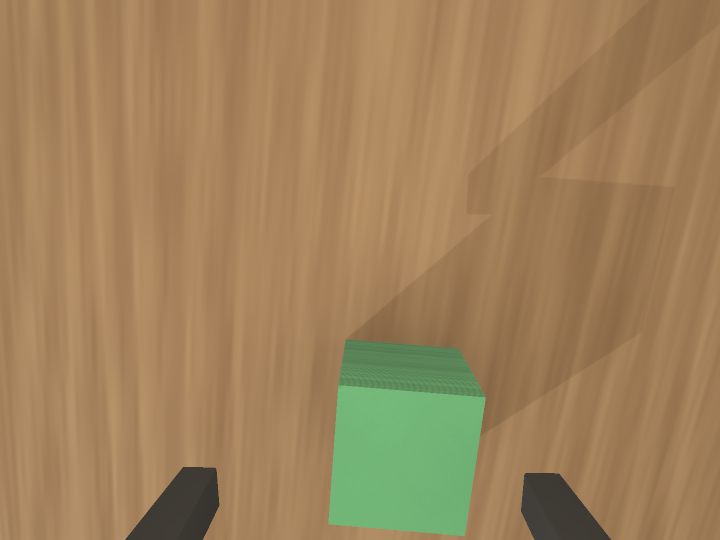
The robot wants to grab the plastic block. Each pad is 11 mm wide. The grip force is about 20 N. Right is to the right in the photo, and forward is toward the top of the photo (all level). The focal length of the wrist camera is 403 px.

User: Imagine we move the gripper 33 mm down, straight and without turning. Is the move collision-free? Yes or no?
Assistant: Yes

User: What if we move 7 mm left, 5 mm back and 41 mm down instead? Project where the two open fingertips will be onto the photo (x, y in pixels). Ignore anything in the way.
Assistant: (243, 411) and (456, 414)
